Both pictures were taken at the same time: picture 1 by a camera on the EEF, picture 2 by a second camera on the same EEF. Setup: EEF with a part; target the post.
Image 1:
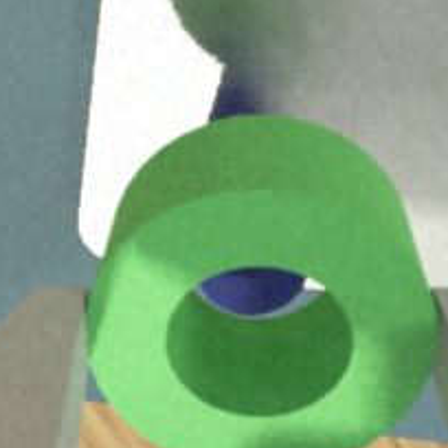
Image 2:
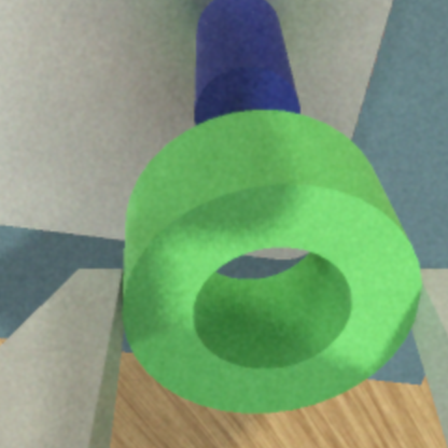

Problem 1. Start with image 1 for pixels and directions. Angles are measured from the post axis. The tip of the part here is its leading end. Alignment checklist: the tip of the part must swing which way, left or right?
left
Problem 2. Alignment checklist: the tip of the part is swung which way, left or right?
right
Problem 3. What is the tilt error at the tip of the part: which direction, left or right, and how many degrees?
Right, 4°
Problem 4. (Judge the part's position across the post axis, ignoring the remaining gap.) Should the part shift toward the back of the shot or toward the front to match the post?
Toward the back
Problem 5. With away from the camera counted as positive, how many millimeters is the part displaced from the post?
-11.3 mm
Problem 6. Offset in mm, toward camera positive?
11.3 mm
